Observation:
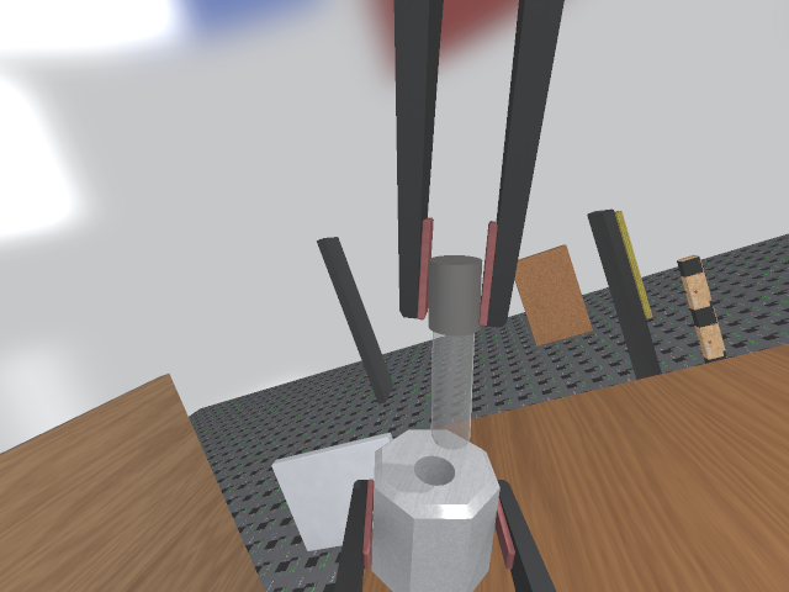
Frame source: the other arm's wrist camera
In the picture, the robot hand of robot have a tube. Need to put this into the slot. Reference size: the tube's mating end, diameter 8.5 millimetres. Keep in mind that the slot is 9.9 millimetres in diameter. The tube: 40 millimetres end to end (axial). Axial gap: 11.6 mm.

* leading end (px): [450, 438]
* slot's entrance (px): [434, 470]
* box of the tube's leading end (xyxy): [433, 427, 468, 449]
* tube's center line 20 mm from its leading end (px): [452, 355]
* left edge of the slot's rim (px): [414, 466]
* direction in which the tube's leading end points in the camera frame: [0.02, 0.96, 0.28]
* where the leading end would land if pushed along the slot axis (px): [446, 481]
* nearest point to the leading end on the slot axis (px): [437, 428]

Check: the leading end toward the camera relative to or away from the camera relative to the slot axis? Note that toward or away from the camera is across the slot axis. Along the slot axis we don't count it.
toward

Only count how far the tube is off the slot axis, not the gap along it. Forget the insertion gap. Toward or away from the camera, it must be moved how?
Away from the camera

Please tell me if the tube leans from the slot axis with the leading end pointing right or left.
right

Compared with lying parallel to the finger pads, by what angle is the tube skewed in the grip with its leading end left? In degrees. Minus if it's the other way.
-3
